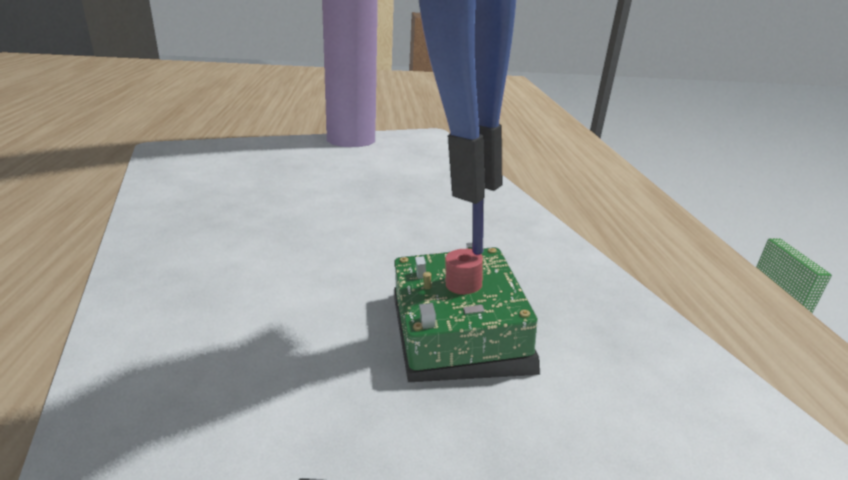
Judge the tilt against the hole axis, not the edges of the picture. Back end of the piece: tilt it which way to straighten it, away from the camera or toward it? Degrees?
Toward the camera, 4°
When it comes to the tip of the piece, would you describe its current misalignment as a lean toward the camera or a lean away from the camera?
Toward
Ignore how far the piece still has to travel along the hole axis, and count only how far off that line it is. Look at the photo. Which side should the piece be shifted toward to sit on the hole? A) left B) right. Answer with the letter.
A
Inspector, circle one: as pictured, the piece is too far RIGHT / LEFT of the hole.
Right
